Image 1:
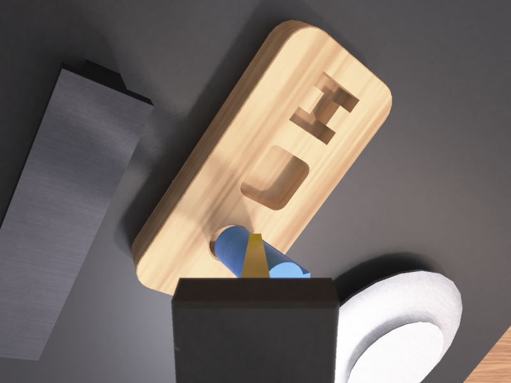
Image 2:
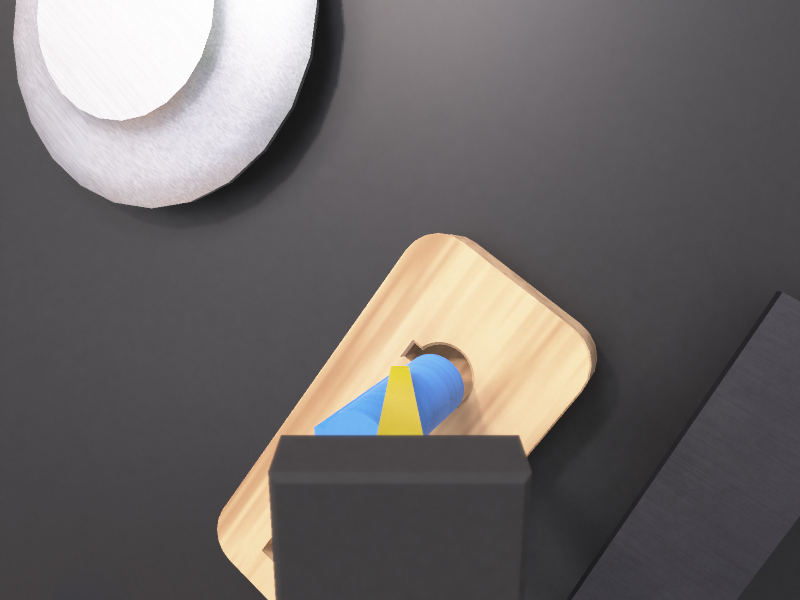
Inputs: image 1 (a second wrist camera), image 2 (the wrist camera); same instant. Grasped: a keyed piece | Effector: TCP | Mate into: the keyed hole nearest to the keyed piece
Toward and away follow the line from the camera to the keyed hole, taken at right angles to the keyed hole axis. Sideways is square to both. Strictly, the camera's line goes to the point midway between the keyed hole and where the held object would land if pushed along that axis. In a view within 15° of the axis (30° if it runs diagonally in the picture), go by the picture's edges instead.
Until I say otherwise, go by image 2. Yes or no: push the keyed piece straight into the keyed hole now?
No. Swing the keyed piece's tail end 6.2° up in the image and 12.4° towards the camera, pivoting on its tip. Roll it 31.7° clockwise, as seen from its tail end. Move the keyed piece 1.1 mm up in the image and 1.1 mm towards the camera. Then slide it straight in.
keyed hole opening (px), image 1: (229, 243)
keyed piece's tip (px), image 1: (233, 245)
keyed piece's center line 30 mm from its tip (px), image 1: (267, 273)
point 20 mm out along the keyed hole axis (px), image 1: (245, 270)
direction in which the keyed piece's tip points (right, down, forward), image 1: [-0.47, -0.25, 0.85]
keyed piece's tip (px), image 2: (434, 384)
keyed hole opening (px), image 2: (440, 376)
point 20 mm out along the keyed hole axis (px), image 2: (416, 389)
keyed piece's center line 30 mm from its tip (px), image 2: (380, 428)
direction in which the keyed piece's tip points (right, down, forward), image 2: [0.47, -0.25, 0.85]
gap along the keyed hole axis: 3.9 mm
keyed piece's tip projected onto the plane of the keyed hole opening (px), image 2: (438, 382)
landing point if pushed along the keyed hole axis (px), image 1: (230, 240)
